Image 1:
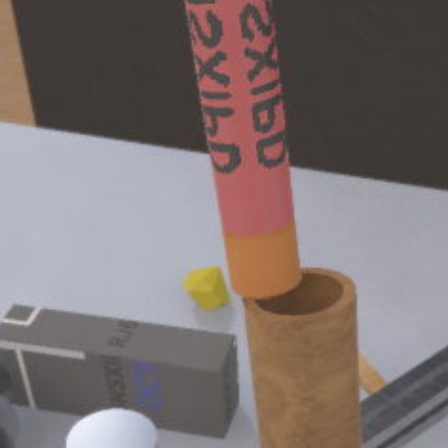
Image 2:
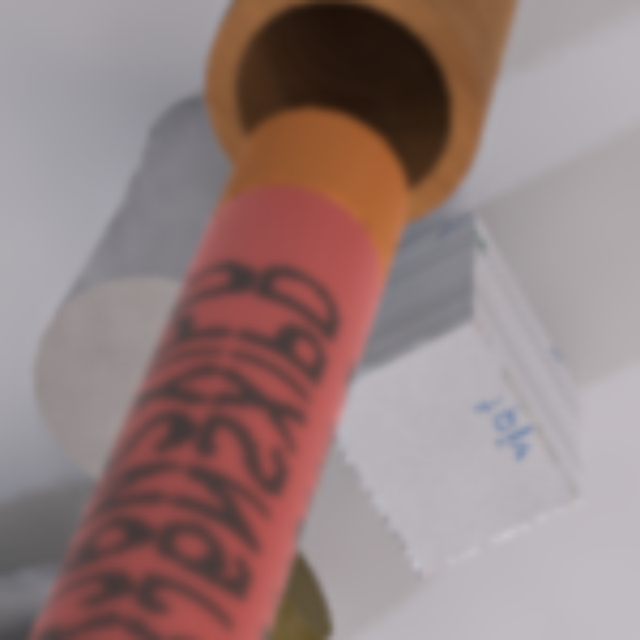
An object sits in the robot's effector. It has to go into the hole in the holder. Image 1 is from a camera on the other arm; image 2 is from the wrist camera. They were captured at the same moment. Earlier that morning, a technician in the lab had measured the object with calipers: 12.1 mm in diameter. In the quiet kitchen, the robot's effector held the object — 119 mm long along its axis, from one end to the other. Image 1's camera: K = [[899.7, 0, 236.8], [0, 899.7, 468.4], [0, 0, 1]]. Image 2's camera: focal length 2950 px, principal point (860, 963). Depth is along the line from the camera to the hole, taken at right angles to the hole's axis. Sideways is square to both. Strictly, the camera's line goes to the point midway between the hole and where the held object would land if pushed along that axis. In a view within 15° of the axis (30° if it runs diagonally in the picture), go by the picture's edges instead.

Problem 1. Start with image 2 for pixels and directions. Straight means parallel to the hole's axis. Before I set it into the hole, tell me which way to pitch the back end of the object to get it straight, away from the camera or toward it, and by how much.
Toward the camera by 2°
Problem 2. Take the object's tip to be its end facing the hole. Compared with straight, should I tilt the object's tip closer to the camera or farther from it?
Farther from the camera.
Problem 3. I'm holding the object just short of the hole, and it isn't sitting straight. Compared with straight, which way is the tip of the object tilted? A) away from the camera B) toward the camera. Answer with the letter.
B
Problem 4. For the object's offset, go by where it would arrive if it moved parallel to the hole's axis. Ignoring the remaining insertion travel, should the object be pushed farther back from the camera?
No.
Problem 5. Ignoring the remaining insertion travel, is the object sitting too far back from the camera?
Yes.
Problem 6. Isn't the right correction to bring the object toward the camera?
Yes
